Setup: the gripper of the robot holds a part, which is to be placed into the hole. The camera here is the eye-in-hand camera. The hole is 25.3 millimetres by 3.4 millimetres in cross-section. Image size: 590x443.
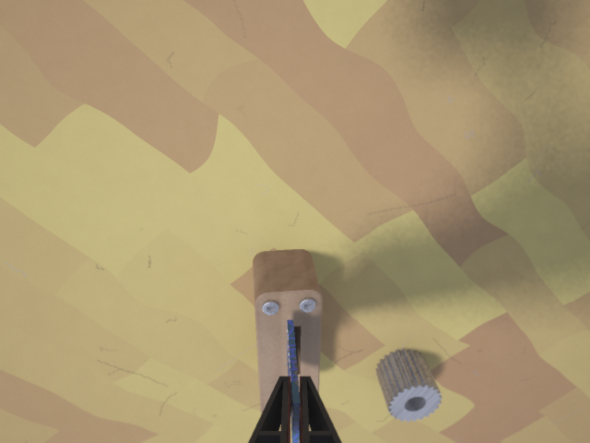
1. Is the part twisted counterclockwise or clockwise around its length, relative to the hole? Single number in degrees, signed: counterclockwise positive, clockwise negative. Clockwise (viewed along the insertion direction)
0
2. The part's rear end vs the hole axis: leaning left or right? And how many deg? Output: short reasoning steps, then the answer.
Leading end at (290, 342)
30 mm back along its center line: (295, 420)
If it were straight, that would be at (299, 414)
The difference has a component of 4.9 px left
At about 3.29 px/mm, that's 4.9 / 3.29 = 1.5 mm
Its rear end leans asin(1.5 / 30) = 3° that way, so its leading end points right
So: 3 degrees left
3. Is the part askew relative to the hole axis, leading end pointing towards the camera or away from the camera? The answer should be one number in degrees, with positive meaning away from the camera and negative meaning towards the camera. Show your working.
If it were straight, the part would be seen about 45° from end-on
It's seen about 51° from end-on
Its rear end leans 51 - 45 = 6° away from the camera, so its leading end points towards the camera
So: -6
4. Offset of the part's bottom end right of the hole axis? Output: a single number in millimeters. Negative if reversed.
-1.8
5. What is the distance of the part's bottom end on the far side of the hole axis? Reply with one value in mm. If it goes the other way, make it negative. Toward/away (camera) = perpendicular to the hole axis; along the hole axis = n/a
-9.3
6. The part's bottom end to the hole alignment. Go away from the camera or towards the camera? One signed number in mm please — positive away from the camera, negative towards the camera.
9.3
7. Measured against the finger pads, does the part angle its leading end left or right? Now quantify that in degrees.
4 degrees left
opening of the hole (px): (296, 351)
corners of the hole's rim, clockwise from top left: (291, 326), (300, 325), (300, 374), (291, 375)
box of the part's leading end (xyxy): [287, 319, 293, 363]
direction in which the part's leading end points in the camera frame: [-0.07, -0.58, 0.81]
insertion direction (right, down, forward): [-0.11, -0.50, 0.86]
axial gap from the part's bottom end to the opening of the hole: 4.1 mm
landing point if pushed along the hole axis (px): (288, 334)
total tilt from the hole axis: 6 degrees
